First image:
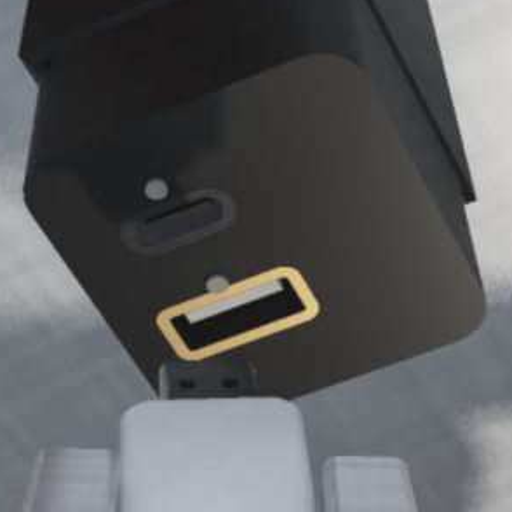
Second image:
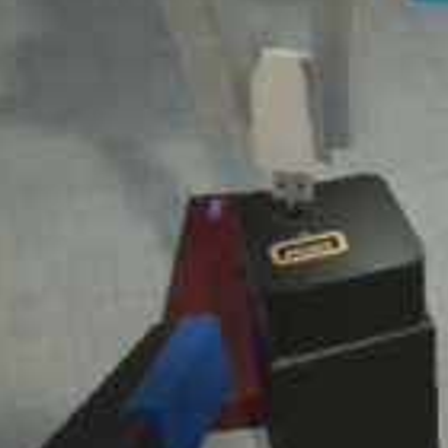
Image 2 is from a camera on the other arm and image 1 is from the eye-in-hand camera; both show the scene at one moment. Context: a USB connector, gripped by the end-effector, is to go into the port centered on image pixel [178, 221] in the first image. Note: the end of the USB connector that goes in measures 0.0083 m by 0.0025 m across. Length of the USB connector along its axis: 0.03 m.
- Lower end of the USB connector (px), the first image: [206, 369]
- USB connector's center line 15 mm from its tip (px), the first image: [216, 500]
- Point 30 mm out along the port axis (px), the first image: [173, 505]
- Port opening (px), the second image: [295, 215]
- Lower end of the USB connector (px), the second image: [293, 198]
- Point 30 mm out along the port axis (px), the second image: [280, 90]
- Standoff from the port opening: 9.8 mm
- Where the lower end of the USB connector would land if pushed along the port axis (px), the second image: [298, 237]
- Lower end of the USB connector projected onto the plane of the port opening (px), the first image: [206, 287]

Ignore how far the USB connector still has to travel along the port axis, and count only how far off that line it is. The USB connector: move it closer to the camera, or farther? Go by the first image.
Closer

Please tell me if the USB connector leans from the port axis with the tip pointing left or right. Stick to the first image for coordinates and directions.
Left

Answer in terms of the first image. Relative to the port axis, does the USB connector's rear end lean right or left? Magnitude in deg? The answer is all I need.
Right, 2°

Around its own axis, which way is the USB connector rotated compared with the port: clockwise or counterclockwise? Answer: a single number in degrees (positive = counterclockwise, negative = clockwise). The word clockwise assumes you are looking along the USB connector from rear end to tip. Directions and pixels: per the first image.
-27

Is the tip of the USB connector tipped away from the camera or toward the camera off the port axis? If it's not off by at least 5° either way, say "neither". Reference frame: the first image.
Away

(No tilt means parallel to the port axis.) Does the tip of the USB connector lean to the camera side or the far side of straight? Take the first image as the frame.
It leans to the far side, by 7°.

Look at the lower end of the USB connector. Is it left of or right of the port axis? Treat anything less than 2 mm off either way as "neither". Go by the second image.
neither

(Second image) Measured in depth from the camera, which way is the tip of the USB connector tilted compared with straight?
Toward the camera
